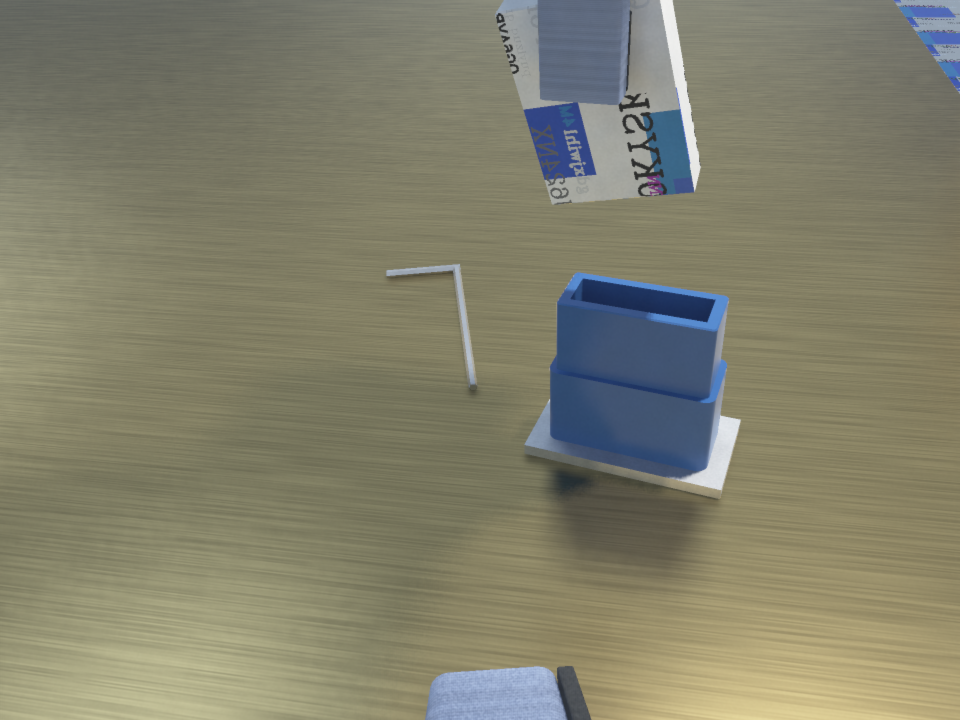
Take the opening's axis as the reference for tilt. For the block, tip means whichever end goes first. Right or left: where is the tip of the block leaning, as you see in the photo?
right

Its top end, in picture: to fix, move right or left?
right

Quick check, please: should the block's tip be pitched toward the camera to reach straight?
Yes

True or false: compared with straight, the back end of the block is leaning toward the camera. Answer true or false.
true

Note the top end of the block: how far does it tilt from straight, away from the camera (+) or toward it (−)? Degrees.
-8°

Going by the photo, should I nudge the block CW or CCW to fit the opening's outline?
Nudge it 3° CW.

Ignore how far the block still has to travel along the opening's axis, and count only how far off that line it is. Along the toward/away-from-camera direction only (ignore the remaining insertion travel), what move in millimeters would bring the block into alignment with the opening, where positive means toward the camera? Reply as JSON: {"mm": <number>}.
{"mm": 1.5}

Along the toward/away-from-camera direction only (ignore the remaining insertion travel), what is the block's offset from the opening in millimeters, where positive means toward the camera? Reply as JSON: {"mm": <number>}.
{"mm": -1.5}

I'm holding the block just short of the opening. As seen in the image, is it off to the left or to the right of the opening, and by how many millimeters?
To the left, 6.4 mm

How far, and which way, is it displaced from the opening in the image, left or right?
6.4 mm left

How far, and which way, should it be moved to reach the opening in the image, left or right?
6.4 mm right
